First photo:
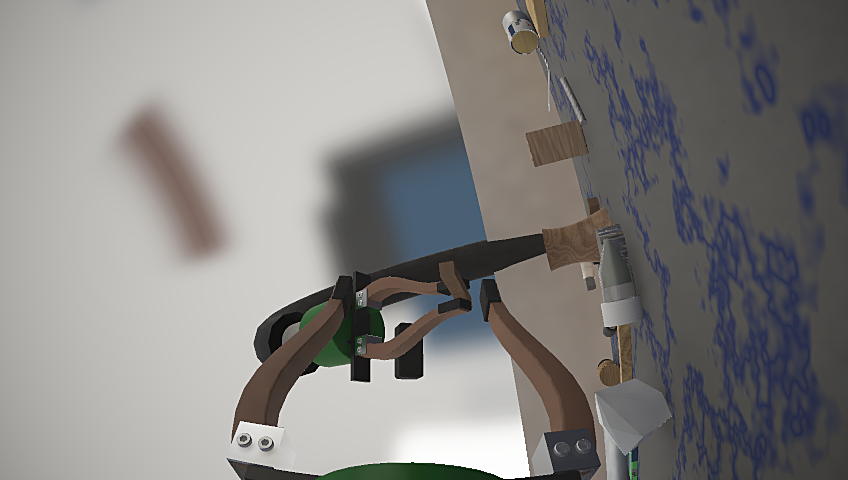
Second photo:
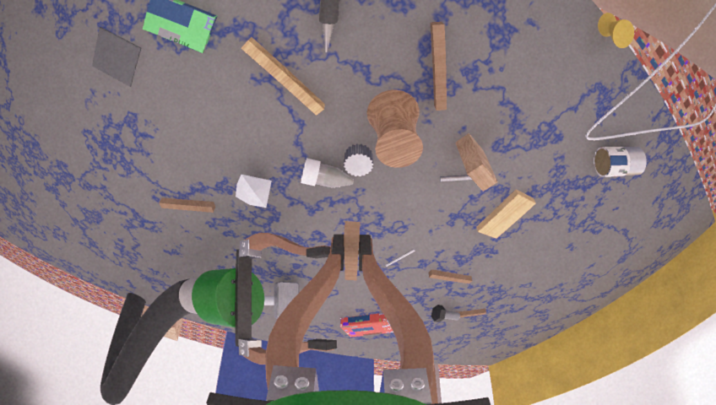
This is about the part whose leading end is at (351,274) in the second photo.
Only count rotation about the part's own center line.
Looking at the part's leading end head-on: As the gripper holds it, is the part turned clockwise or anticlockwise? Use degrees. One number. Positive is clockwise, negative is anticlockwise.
-2
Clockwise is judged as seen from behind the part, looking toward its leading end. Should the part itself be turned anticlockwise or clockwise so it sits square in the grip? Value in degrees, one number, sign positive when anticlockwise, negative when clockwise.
2
